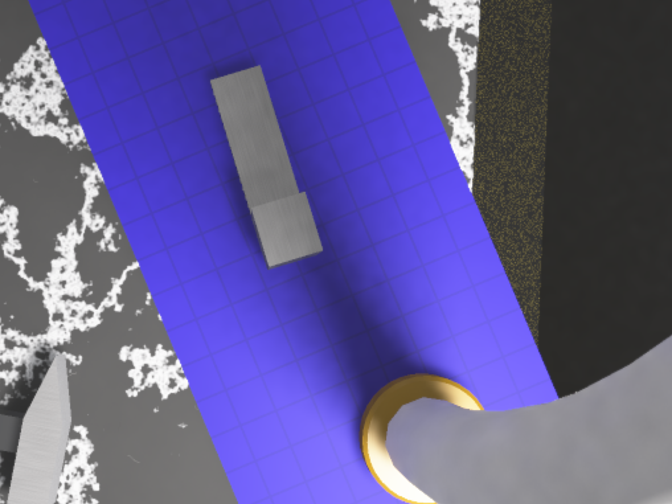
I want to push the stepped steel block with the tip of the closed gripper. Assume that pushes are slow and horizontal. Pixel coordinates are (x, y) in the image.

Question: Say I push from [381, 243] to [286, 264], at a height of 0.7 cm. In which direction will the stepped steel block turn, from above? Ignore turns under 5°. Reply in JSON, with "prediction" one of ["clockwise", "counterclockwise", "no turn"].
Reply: {"prediction": "clockwise"}
